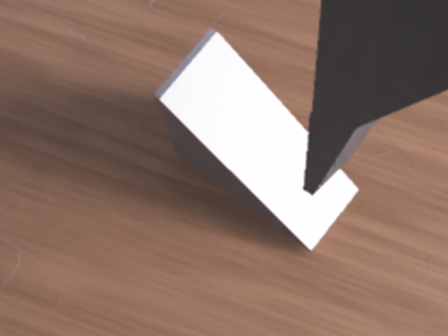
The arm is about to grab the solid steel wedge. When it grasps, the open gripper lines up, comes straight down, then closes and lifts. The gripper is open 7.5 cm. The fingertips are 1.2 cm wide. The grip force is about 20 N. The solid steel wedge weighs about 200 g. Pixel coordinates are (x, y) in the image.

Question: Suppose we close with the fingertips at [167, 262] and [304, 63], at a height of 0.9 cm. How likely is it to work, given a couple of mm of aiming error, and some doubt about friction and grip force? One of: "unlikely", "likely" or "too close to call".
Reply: likely
